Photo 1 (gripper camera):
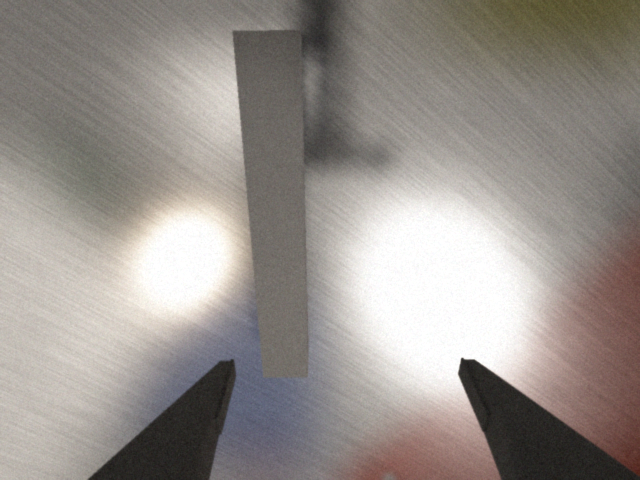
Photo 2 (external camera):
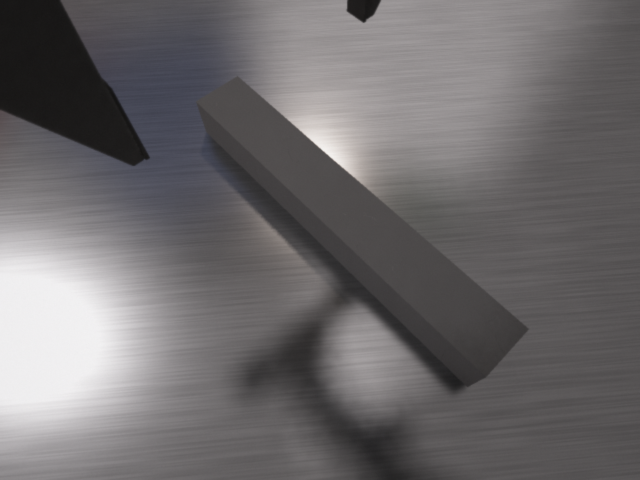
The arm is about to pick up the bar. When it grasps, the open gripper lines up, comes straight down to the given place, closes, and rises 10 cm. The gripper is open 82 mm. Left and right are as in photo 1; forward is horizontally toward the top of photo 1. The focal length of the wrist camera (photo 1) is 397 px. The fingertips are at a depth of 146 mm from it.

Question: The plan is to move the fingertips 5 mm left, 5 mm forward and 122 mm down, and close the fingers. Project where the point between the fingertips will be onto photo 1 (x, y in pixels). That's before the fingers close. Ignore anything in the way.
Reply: [327, 223]

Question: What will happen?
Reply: A finger hits the bar on the way in.
